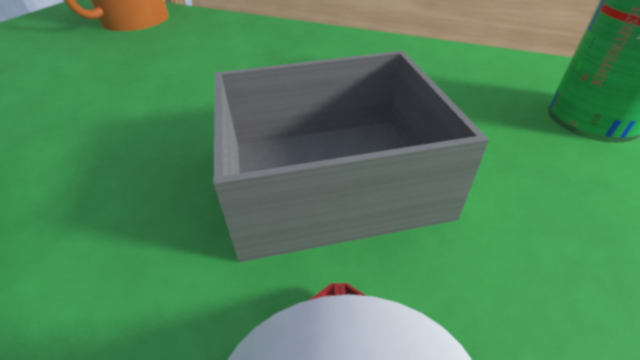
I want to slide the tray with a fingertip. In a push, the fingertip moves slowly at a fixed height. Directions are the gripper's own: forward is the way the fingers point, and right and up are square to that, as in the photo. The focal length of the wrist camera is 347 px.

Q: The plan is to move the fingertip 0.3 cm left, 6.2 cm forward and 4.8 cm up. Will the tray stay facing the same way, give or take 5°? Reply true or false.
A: true
